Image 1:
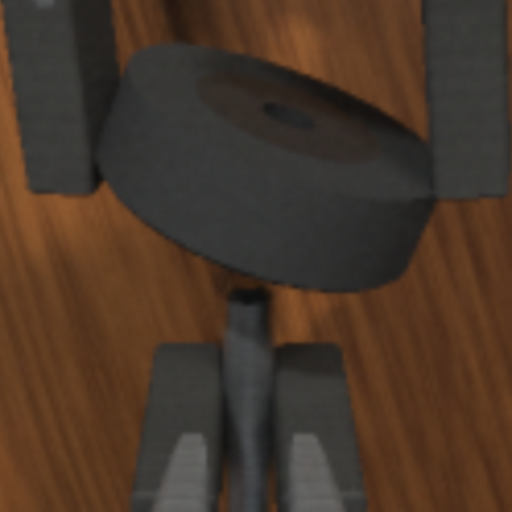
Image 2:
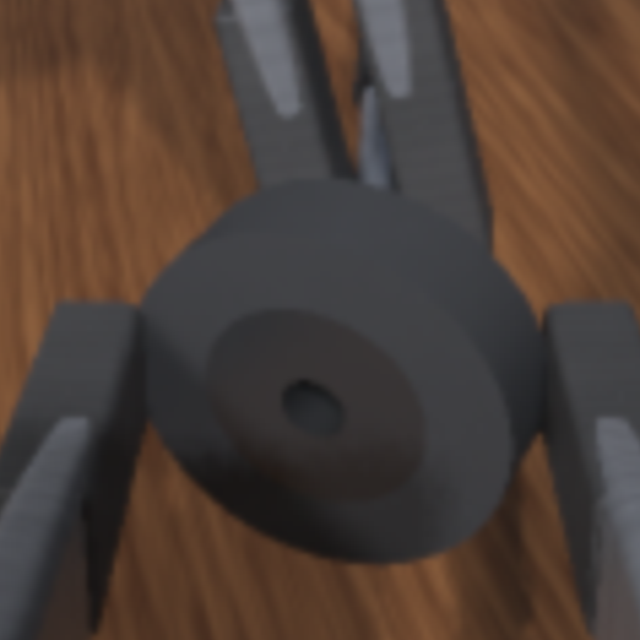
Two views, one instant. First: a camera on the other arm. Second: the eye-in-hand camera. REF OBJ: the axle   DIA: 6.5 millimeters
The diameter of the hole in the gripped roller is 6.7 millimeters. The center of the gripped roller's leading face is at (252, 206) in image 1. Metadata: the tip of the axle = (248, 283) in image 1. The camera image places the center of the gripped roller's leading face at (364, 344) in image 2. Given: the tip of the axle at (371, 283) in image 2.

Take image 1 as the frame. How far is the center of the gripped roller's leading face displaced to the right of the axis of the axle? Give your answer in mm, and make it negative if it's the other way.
+1
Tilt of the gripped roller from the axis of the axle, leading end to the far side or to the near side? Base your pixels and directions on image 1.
far side
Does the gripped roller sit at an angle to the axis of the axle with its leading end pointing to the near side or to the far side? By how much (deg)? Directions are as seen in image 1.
5° to the far side
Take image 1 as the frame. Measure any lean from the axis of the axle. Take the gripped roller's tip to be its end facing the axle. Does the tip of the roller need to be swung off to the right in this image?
Yes.
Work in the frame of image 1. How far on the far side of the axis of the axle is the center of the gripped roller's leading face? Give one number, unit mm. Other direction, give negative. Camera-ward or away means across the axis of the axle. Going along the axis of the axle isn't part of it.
+1
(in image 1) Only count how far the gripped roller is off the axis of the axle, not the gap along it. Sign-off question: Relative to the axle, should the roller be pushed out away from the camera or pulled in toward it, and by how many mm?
In toward the camera, 1 mm
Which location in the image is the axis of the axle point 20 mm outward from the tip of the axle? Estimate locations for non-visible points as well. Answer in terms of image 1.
(248, 125)
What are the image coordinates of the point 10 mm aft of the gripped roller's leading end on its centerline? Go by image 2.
(323, 396)
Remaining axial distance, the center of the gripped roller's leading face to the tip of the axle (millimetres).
9 mm
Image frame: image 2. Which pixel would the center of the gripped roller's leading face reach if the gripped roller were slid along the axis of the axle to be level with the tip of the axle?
(369, 294)
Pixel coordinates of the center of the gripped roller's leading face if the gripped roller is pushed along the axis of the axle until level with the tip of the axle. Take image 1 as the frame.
(252, 279)
